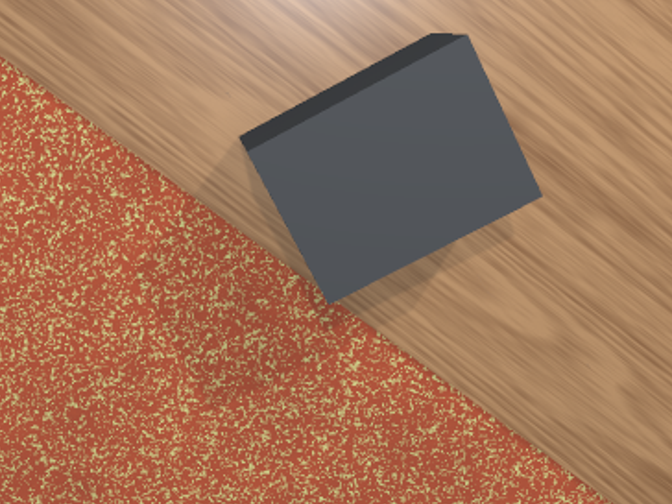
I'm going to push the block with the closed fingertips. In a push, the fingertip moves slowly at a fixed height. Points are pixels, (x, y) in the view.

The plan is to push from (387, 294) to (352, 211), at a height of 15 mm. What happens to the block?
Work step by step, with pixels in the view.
In the view, it goes mostly up.
The center of mass is at (381, 164).
The push's line passes left of the center of mass.
Pushing up, left of the center of mass, turns it clockwise.
Answer: It slides, and turns clockwise by about 20° (seen from above).
